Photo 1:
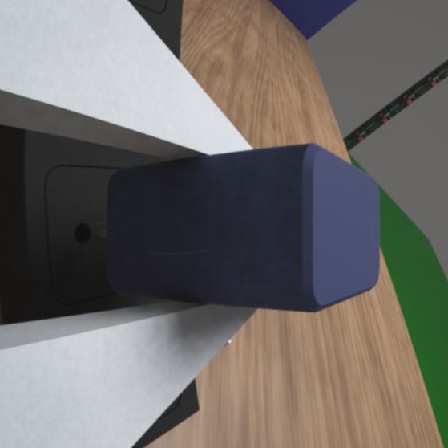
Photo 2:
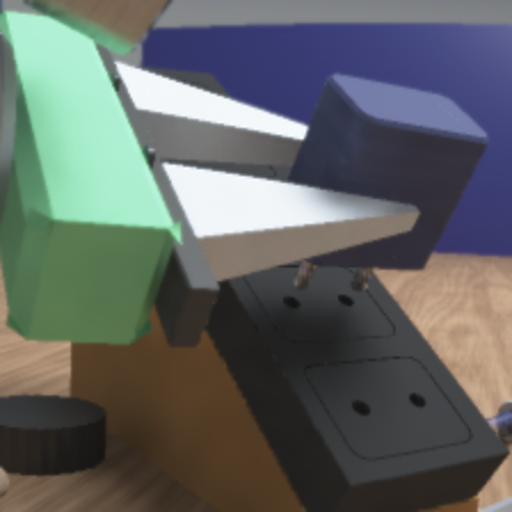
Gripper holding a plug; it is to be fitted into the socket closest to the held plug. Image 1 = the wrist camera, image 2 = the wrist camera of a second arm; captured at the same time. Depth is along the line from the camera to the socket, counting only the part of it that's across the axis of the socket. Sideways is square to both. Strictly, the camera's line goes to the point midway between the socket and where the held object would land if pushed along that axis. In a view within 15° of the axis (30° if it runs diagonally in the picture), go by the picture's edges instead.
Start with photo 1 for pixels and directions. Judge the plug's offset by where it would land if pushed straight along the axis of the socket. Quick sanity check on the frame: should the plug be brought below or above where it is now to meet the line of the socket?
Above
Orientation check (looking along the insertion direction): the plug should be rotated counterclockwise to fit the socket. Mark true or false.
True
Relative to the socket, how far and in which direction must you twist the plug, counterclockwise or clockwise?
Twist it 6° counterclockwise.
